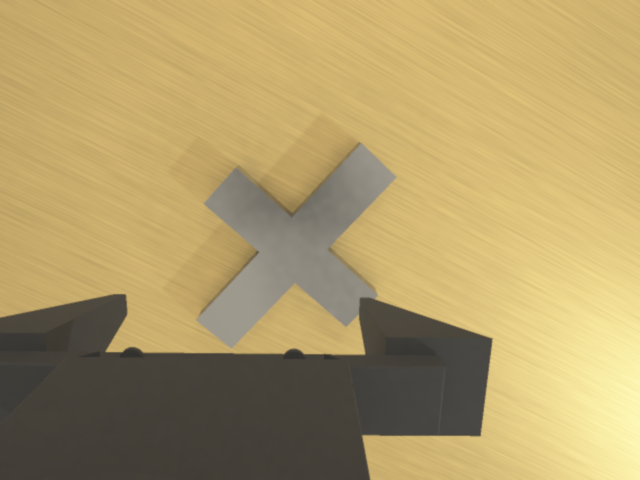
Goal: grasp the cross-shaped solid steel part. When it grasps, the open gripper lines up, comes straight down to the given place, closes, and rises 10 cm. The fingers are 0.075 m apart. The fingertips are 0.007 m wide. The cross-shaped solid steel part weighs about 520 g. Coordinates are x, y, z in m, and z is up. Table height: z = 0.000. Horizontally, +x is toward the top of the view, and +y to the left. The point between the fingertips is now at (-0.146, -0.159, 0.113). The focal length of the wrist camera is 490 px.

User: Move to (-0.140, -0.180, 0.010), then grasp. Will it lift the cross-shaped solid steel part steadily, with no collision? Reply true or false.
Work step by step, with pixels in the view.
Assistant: Open fingertips: (234, 220) and (376, 223)
Their height above the table: 0.010 m
Way in: a finger hits the cross-shaped solid steel part at (230, 226).
Answer: false

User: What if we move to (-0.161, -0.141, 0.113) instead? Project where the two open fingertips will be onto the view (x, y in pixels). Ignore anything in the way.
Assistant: (73, 349) and (302, 351)

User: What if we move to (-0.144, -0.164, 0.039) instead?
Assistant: (192, 240) and (351, 243)
